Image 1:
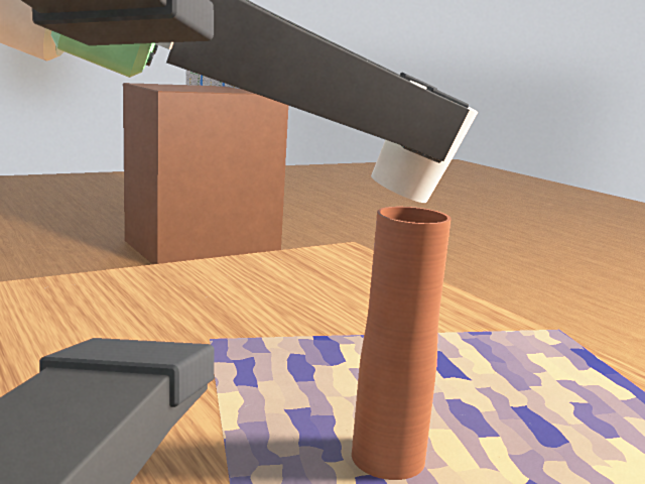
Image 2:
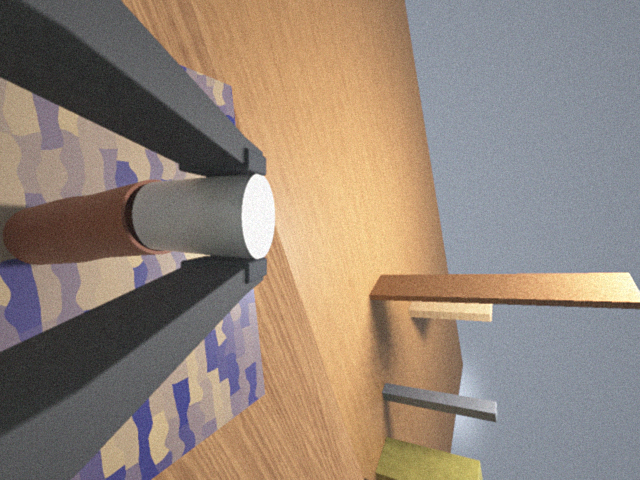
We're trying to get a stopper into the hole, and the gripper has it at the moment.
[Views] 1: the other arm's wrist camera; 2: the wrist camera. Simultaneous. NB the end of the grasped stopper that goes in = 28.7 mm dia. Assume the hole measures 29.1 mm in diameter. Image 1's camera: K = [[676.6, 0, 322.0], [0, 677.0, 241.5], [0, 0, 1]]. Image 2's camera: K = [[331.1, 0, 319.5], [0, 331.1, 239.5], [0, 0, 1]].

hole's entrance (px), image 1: (413, 214)
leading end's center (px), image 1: (398, 188)
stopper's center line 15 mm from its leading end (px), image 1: (414, 156)
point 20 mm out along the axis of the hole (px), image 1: (418, 168)
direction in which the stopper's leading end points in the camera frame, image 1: [-0.40, 0.87, 0.28]
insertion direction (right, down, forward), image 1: [-0.07, 0.96, 0.27]
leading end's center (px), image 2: (157, 216)
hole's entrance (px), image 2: (159, 217)
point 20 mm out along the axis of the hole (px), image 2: (190, 212)
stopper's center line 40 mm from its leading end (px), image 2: (255, 216)
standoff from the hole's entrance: 11.4 mm
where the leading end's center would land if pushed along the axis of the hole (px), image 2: (140, 218)
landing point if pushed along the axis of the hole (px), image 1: (396, 214)
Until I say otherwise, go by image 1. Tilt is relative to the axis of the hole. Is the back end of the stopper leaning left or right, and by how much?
Right, 20.0°
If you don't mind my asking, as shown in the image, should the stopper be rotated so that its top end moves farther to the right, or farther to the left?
Its top end should move 20.0° farther to the left.
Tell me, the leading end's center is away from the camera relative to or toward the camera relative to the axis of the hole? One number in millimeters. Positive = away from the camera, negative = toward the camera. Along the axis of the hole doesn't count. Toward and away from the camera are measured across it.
-3.3
